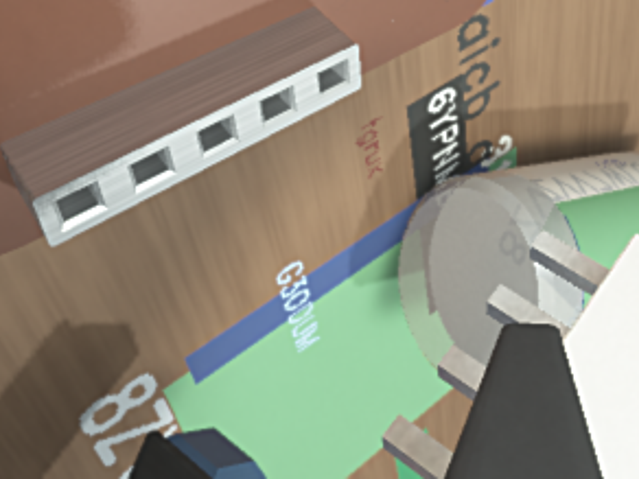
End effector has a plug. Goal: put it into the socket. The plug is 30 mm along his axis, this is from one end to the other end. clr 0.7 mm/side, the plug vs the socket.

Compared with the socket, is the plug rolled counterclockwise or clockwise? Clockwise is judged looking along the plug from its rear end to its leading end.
Counterclockwise

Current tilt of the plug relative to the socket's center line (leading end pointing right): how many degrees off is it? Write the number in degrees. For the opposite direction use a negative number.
-13

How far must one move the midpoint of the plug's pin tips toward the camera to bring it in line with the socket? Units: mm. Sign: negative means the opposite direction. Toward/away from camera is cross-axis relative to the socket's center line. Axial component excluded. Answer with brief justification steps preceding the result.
Leading end at (445, 360), socket at (218, 136)
Gap along the axis ≈ 40.9 mm
Pushed straight in, it lands at (241, 124)
Its miss has a component of 4.5 px away from the camera
Scale that way ≈ 5.52 px/mm
Offset = 4.5 / 5.52 = 0.8 mm
Answer: 0.8

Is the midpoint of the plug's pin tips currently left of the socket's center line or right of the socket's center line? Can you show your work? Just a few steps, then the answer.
Leading end at (445, 360), socket at (218, 136)
Gap along the axis ≈ 40.9 mm
Pushed straight in, it lands at (241, 124)
Its miss has a component of 25.5 px right
Scale that way ≈ 8.87 px/mm
Offset = 25.5 / 8.87 = 2.9 mm
Answer: Right

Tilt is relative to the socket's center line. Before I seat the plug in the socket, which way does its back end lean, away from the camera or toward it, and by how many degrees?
Away from the camera, by 6 degrees.

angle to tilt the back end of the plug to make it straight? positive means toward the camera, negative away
+6°
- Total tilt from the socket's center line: 15°
